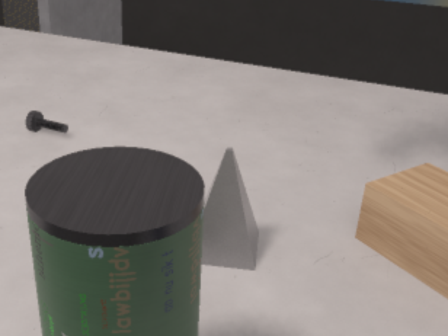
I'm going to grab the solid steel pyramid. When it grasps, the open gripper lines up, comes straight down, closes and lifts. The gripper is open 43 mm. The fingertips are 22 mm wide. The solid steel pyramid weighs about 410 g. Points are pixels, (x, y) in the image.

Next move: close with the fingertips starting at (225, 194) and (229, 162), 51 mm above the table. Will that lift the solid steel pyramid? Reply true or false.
true
